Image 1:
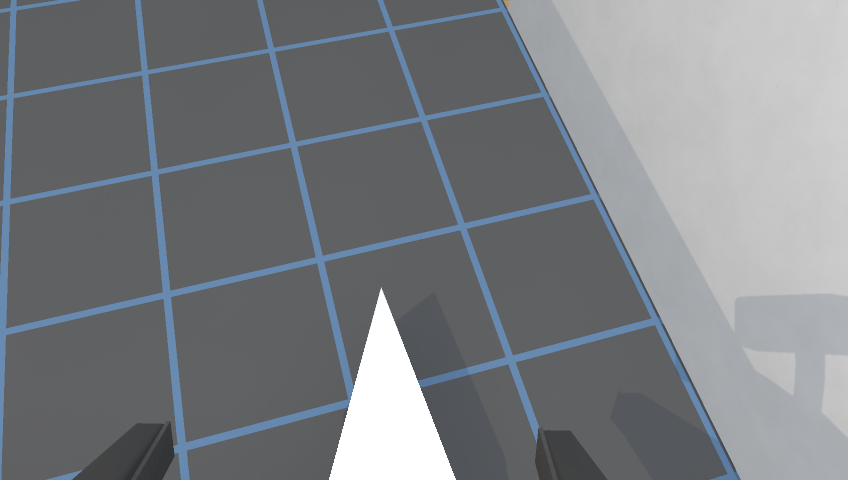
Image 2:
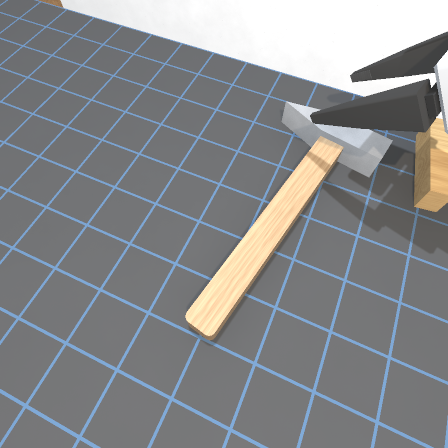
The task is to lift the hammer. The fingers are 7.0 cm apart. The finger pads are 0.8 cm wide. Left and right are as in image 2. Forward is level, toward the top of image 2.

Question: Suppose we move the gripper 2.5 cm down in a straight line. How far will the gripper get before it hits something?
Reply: All the way
